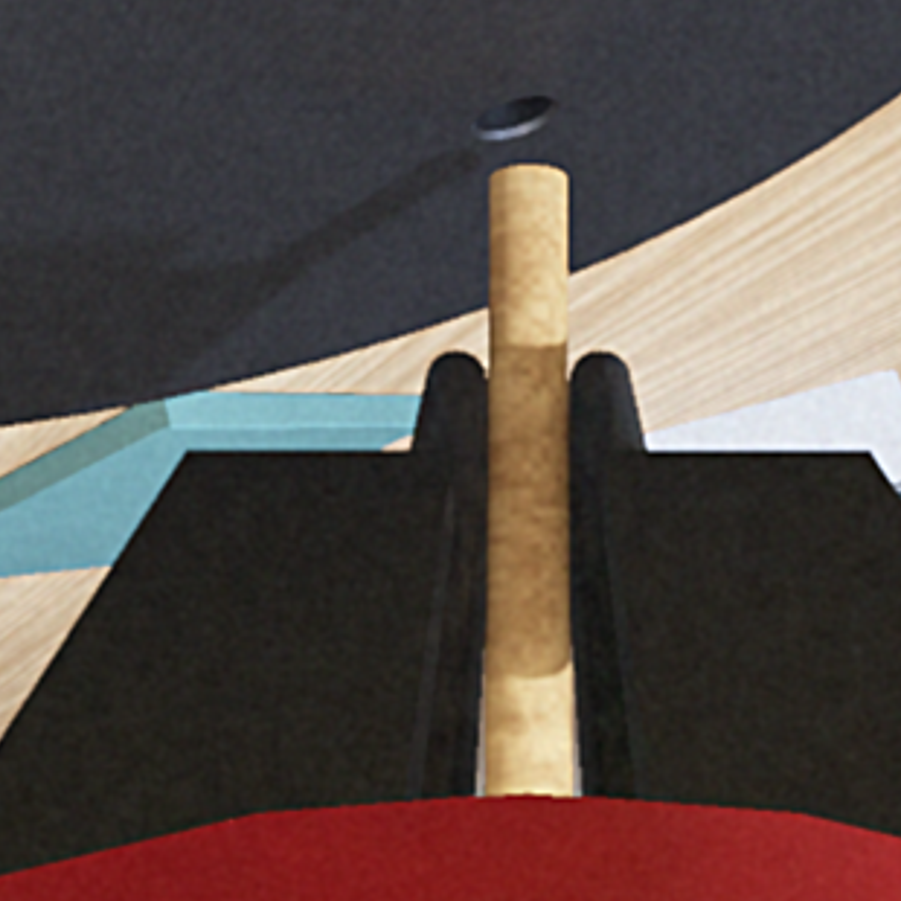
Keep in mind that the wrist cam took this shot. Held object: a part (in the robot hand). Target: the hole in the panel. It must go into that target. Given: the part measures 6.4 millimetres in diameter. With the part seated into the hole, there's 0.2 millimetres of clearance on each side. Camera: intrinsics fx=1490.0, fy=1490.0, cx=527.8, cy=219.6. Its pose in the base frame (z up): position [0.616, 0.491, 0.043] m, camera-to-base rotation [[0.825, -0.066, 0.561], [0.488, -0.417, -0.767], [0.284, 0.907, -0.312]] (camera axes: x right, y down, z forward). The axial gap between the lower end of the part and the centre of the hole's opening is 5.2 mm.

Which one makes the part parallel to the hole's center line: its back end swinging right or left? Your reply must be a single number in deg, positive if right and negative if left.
+16
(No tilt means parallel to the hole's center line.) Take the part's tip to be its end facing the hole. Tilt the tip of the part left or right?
Left
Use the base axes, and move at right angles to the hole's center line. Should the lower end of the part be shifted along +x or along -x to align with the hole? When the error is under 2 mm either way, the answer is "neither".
neither
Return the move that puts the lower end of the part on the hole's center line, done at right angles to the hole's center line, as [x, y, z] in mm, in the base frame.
[-0.2, 1.1, 0.0]
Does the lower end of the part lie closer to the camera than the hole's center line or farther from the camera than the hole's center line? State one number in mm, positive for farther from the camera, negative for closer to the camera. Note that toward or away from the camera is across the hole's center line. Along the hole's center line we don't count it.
+1.0
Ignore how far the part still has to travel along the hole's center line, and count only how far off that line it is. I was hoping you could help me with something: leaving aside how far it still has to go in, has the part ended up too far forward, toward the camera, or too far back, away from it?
back
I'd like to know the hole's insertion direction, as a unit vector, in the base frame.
[0.00, 0.00, -1.00]
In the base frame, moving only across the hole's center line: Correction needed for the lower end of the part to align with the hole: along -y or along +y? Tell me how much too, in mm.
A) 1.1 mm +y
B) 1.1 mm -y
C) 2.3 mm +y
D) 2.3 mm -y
A
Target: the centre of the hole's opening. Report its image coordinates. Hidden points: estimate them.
(515, 118)
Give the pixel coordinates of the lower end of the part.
(528, 179)
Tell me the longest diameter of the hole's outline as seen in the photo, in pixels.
80 px
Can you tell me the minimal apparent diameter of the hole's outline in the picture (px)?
30 px
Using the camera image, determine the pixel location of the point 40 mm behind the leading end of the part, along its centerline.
(528, 681)
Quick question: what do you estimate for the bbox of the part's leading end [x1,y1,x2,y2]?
[490, 165, 566, 192]
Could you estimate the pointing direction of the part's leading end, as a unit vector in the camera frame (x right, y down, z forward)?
[0.00, -0.95, 0.32]
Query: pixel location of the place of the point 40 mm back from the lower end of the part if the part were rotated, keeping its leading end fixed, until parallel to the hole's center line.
(680, 658)
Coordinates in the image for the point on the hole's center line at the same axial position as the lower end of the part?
(532, 173)
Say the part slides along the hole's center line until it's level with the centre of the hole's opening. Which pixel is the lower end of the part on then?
(510, 124)
